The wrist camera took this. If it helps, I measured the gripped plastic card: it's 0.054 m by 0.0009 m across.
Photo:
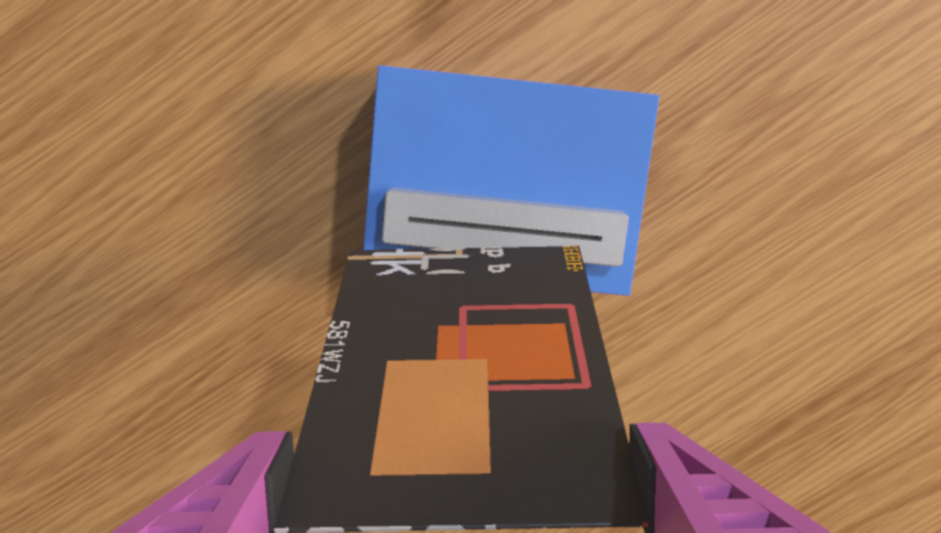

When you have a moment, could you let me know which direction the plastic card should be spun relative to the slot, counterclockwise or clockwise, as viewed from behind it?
Clockwise
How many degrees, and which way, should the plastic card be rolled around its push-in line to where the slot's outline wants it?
7.2° clockwise.
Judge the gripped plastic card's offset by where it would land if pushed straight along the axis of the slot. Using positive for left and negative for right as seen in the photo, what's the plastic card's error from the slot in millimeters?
+11.3 mm
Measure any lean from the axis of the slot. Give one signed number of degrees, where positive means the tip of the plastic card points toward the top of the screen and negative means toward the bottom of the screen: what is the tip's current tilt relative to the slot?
16.6
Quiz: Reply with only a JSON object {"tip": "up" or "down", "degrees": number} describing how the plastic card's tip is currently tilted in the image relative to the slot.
{"tip": "up", "degrees": 16.6}
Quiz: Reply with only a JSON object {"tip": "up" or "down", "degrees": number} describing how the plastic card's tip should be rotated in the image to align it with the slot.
{"tip": "down", "degrees": 16.6}
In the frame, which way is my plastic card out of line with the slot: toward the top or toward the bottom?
top
